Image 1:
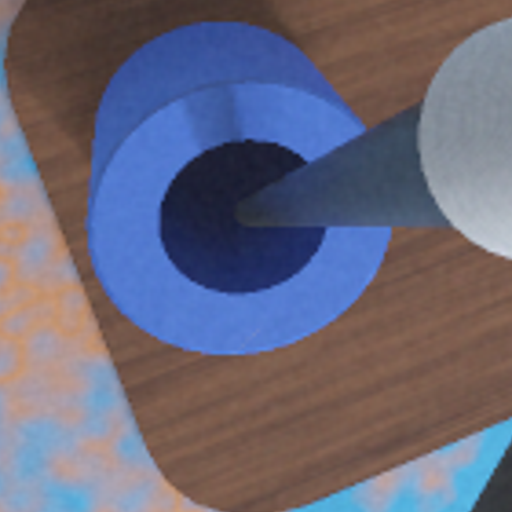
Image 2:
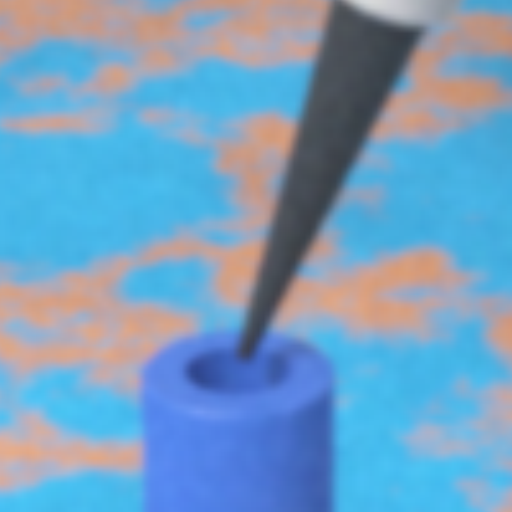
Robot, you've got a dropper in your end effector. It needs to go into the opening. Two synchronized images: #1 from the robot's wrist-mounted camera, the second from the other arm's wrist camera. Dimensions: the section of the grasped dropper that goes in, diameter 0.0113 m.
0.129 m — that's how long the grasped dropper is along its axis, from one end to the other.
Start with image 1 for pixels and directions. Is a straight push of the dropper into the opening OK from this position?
No. Tilt the dropper's back end 16.2 degrees to the left and 12.5 degrees toward the bottom of the picture, pivoting on its tip. Shift the dropper 0.7 mm toward the bottom of the picture. Then guide it straight in.
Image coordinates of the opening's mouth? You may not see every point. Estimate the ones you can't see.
(245, 216)
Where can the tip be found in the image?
(249, 211)
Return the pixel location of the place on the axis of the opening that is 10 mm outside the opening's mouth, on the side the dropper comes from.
(252, 237)
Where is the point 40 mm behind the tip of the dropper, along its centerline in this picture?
(462, 157)
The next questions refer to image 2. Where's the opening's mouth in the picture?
(237, 370)
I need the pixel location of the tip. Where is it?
(243, 356)
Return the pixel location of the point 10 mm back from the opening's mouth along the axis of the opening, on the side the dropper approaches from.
(237, 292)
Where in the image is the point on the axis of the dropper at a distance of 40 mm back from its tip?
(356, 71)
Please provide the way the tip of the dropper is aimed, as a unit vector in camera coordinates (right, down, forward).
[-0.26, 0.79, 0.56]
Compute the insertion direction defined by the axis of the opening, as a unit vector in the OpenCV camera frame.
[0.04, 0.91, 0.41]
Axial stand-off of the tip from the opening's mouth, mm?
1.8 mm
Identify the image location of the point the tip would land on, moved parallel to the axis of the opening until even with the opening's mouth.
(244, 370)
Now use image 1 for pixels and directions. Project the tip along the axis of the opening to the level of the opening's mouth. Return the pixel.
(248, 208)
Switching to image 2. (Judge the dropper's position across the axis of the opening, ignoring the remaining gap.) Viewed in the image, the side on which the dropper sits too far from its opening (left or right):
Right
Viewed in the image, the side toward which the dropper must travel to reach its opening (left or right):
Left
